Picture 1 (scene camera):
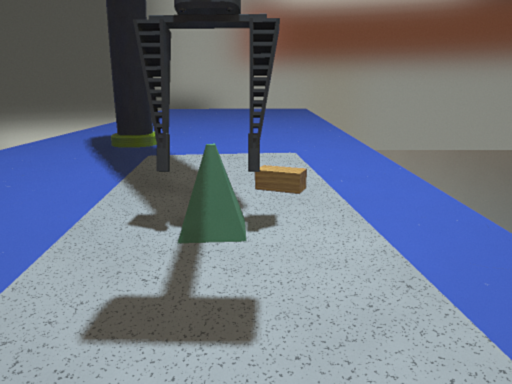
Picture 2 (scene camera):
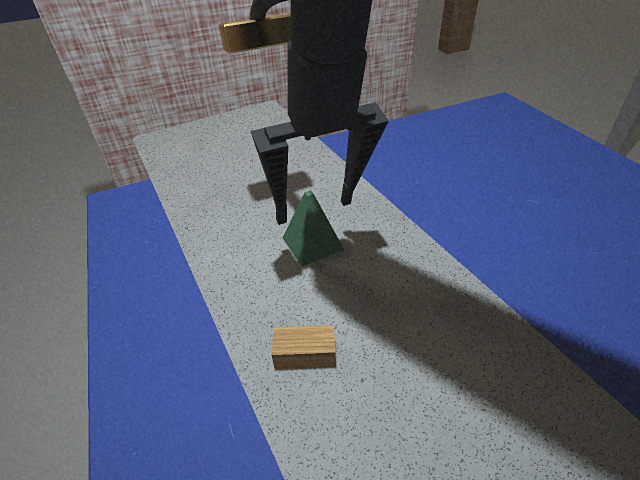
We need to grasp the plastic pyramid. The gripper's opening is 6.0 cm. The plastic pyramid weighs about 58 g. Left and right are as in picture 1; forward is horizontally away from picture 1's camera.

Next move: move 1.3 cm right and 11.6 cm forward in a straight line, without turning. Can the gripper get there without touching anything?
Yes
